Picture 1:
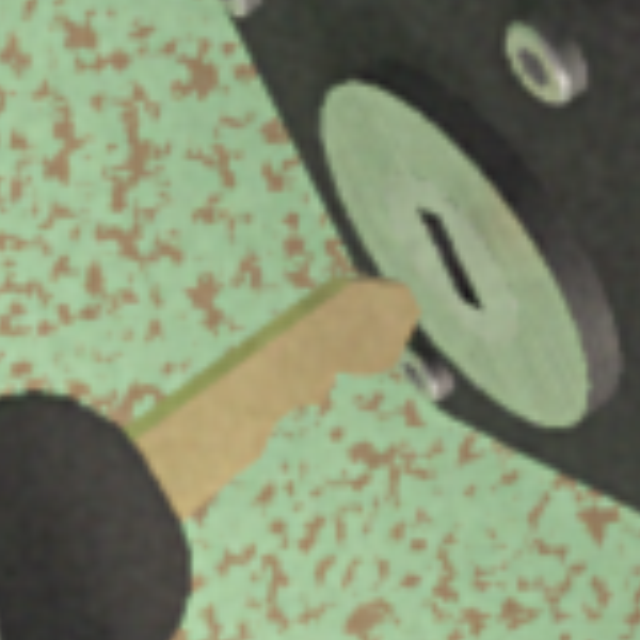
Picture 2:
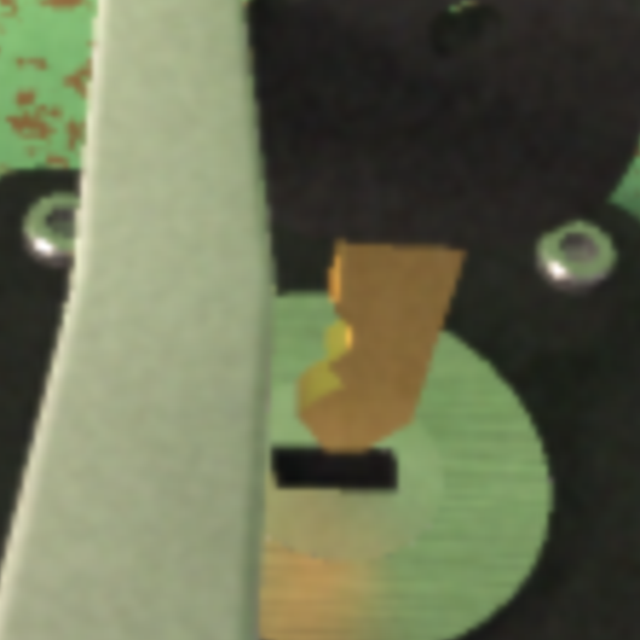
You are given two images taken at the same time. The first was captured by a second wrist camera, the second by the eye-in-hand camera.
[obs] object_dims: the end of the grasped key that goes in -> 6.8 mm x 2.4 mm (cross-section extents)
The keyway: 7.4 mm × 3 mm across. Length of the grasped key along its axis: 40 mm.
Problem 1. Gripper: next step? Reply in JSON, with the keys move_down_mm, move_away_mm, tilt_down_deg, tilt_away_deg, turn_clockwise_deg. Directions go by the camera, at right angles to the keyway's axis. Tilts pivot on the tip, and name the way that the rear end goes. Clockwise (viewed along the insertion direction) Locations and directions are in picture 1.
{"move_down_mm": -0.1, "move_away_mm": -0.1, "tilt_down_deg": 0, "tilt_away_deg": 0, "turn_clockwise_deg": 0}
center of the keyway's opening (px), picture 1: (450, 258)
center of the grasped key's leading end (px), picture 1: (405, 294)
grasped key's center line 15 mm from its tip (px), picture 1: (206, 437)
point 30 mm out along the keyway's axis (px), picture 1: (55, 545)
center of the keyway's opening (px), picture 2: (334, 468)
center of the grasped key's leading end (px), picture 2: (342, 433)
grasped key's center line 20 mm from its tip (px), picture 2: (405, 212)
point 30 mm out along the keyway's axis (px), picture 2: (429, 131)
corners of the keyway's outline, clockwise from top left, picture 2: (270, 444), (395, 450), (399, 493), (272, 487)
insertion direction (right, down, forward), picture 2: [-0.10, 0.59, 0.80]
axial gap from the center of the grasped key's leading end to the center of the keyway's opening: 3.5 mm
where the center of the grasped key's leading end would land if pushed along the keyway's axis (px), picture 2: (332, 468)
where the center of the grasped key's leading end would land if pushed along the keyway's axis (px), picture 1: (451, 260)
